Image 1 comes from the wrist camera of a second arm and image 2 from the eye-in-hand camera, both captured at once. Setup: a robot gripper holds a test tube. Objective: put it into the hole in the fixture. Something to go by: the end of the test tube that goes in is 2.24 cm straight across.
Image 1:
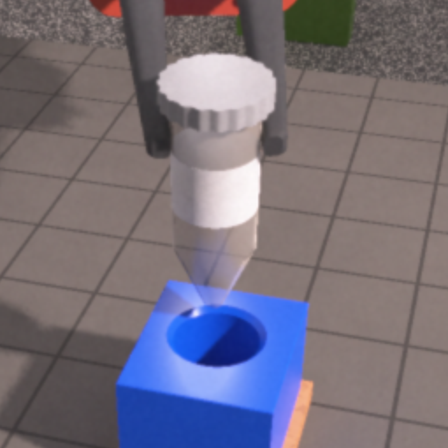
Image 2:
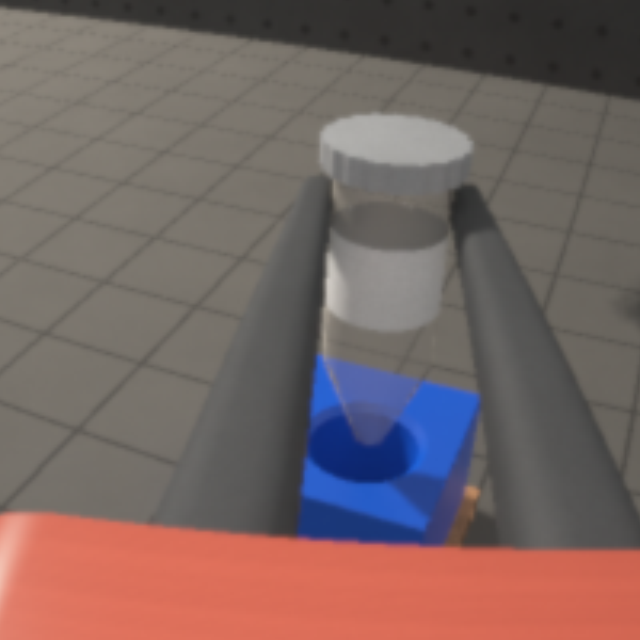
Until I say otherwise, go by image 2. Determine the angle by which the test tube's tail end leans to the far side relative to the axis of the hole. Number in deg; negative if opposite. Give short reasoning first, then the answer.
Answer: Tip at (369, 436)
50 mm back along its center line: (390, 222)
If it were straight, that would be at (388, 228)
The difference has a component of 6.7 px to the far side
At about 2.46 px/mm, that's 6.7 / 2.46 = 2.7 mm
Its tail end leans asin(2.7 / 50) = 3° that way, so its tip points to the near side
Answer: +3

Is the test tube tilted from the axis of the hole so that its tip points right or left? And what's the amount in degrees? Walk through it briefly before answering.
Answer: Tip at (369, 436)
50 mm back along its center line: (390, 222)
If it were straight, that would be at (388, 228)
The difference has a component of 1.5 px right
At about 5.33 px/mm, that's 1.5 / 5.33 = 0.3 mm
Its tail end leans asin(0.3 / 50) = 0° that way
Answer: 0°

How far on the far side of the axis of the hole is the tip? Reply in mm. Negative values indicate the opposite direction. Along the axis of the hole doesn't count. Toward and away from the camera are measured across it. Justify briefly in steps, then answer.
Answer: Image 2: tip at (369, 436), hole at (364, 440)
Image 1: tip at (213, 301), hole at (216, 334)
Let g be the gap along the axis, d the offset away from image 2's camera, and s the offset to the right in image 2
s ≈ 0.9 mm
In image 2 it looks 0.9 mm out along the axis: 0.77 g + 0.64 d = 0.9
In image 1 it looks 9.4 mm out along the axis: 0.78 g - 0.62 d - 0.02 s = 9.4
Solving: g = 6.7 mm, d = -6.7 mm
Answer: -6.7

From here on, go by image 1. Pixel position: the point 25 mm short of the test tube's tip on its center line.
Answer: (214, 227)

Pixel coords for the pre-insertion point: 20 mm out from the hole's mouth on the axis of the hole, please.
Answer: (217, 275)

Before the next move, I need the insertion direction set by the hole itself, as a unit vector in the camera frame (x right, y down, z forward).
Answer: [0.01, 0.76, 0.65]

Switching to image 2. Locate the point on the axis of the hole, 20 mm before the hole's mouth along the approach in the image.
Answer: (371, 368)

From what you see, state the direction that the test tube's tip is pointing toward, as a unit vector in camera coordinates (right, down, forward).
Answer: [-0.02, 0.92, 0.38]

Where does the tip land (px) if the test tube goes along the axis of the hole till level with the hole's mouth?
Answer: (366, 460)

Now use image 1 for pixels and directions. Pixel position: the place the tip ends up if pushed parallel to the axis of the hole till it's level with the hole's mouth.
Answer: (212, 320)
